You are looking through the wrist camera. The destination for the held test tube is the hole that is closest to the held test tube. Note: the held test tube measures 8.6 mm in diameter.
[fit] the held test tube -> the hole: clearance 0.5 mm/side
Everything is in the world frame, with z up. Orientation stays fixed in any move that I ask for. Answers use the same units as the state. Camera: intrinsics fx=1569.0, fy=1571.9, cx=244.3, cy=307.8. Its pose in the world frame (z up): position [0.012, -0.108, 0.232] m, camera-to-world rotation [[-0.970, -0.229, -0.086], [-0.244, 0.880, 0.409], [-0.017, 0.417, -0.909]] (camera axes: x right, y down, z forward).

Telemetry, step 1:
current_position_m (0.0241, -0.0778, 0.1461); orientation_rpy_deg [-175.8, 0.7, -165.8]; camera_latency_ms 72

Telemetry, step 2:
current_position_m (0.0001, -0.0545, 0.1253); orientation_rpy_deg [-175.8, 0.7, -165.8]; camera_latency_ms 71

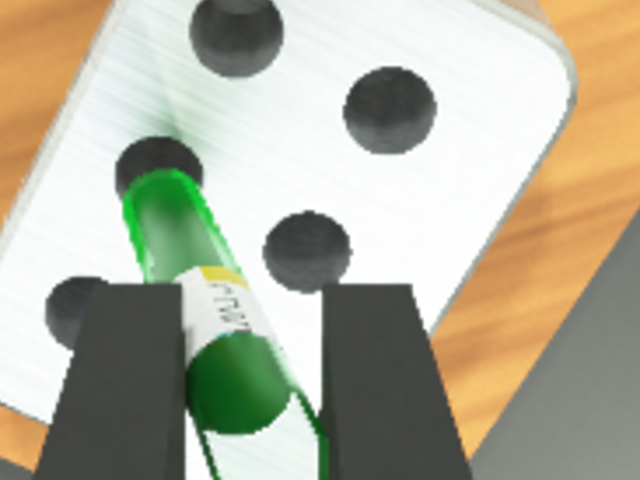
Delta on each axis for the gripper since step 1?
(-0.0240, 0.0233, -0.0208)

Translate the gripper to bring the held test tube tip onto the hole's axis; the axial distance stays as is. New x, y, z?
(0.0010, -0.0556, 0.1253)

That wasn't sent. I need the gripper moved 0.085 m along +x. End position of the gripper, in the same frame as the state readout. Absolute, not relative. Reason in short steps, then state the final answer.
Now at (0.0001, -0.0545, 0.1253)
Move by (0.0850, 0.0000, 0.0000)
x: 0.0001 + 0.0850 = 0.0851
y: -0.0545 + 0.0000 = -0.0545
z: 0.1253 + 0.0000 = 0.1253
Answer: (0.0851, -0.0545, 0.1253)
